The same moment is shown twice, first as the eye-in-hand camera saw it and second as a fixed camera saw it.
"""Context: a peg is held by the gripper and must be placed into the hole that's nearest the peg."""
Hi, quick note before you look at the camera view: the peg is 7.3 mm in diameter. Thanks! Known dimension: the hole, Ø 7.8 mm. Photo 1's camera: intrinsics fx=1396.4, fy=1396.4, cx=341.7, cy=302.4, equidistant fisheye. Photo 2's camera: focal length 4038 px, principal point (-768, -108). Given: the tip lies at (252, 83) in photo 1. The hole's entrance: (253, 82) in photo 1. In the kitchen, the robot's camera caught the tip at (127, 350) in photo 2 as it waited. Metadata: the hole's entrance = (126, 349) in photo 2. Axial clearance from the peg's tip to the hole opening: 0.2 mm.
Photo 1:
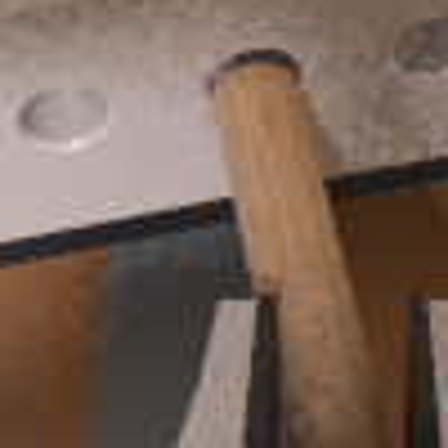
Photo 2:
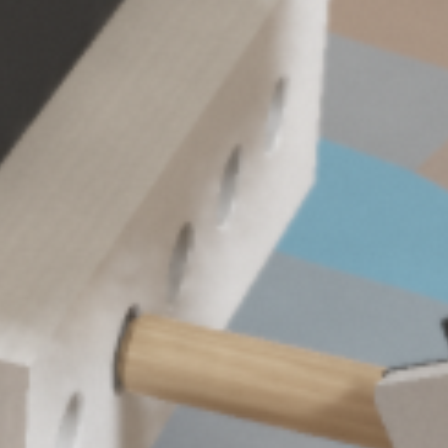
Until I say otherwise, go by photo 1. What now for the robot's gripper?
It's lined up and straight, so slide it straight in.
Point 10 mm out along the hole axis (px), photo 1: (277, 176)
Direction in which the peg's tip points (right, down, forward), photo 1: [-0.22, -0.85, 0.48]
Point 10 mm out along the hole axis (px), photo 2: (234, 374)
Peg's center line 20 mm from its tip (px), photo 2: (346, 401)
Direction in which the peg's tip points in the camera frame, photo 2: [-0.87, -0.17, 0.46]
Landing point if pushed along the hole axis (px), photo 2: (126, 349)
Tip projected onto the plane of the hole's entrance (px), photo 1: (251, 82)
